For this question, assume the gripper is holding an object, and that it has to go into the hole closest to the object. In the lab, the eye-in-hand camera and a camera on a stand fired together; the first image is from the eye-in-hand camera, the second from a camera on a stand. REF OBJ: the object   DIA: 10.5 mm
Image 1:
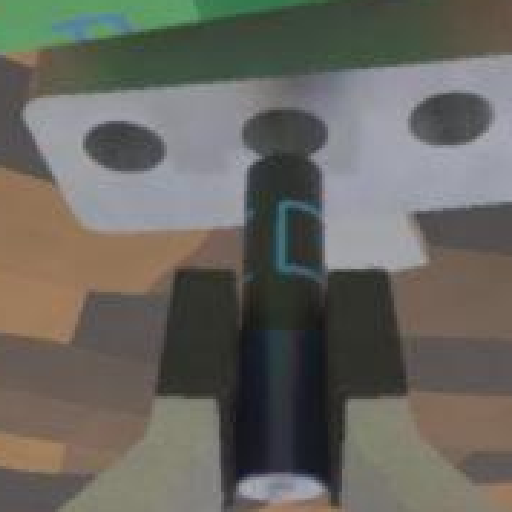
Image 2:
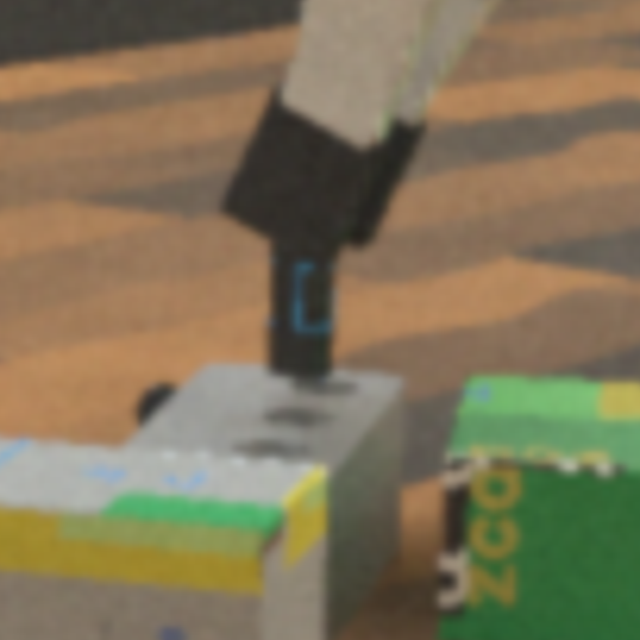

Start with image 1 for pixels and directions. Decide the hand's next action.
It's lined up and straight, so guide it straight in.

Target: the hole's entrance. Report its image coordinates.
(284, 135)

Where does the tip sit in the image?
(284, 174)

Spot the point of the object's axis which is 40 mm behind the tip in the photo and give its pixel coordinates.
(281, 456)

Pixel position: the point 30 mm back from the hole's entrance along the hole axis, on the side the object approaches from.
(283, 328)

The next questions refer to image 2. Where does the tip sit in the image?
(299, 374)

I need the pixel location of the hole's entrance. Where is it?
(297, 416)

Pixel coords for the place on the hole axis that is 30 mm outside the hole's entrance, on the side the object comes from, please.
(302, 226)

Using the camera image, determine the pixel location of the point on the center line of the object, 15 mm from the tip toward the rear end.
(302, 278)

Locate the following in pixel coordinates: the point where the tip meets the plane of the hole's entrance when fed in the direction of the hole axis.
(298, 417)

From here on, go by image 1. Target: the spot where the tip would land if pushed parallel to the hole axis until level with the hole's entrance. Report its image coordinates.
(284, 134)
